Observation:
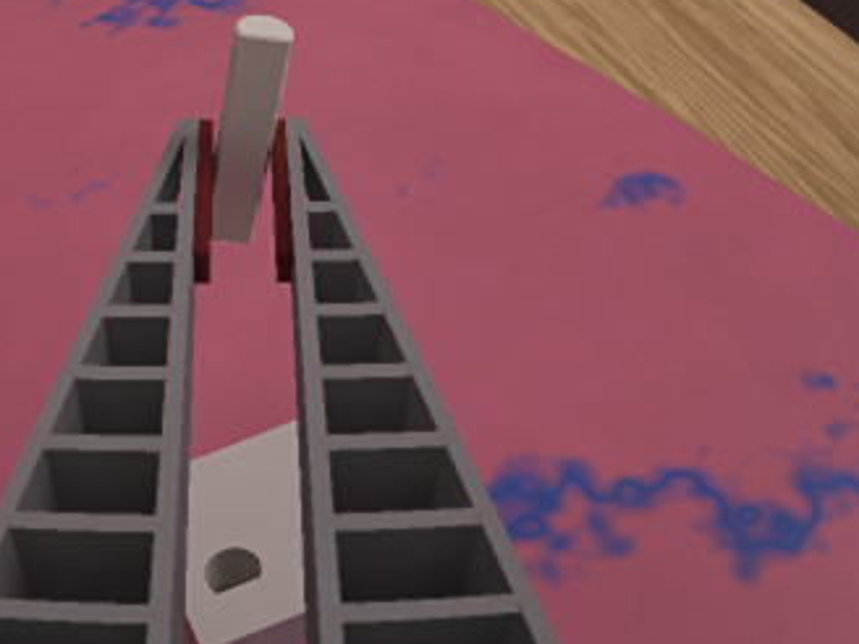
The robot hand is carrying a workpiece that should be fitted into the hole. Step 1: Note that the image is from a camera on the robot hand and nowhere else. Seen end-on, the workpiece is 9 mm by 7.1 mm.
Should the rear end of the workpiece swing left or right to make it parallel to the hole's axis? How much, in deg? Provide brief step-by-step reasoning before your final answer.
Tip at [227, 233]
30 mm back along its center line: [254, 89]
If it were straight, that would be at [198, 88]
The difference has a component of 53.7 px right
At about 6.41 px/mm, that's 53.7 / 6.41 = 8.4 mm
Its rear end leans asin(8.4 / 30) = 16° that way, so its tip points left
Answer: 16 degrees left

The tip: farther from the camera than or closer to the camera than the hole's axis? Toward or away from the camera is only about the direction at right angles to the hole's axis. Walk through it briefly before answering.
Tip at [227, 233], hole at [232, 571]
Gap along the axis ≈ 45.5 mm
Pushed straight in, it lands at [262, 403]
Its miss has a component of 156.8 px farther from the camera
Scale that way ≈ 4.18 px/mm
Offset = 156.8 / 4.18 = 37.5 mm
Answer: farther

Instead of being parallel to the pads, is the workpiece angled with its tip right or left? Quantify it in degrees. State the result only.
9 degrees left

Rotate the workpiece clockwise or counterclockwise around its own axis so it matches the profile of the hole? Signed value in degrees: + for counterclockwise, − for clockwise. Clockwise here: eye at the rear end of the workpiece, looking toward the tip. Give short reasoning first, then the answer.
Across its tip, its midline runs from [201, 230] to [253, 236]
Matched to the hole, that would run from [203, 236] to [251, 230]
So it's rolled about 21° clockwise
Answer: 21

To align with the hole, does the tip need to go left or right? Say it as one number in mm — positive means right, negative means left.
-12.8

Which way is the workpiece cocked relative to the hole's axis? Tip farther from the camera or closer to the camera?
farther

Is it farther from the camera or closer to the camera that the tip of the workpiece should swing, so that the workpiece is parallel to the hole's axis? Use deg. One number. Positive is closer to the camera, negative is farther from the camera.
4
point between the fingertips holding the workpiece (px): [242, 133]
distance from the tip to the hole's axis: 39.6 mm
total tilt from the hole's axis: 17 degrees
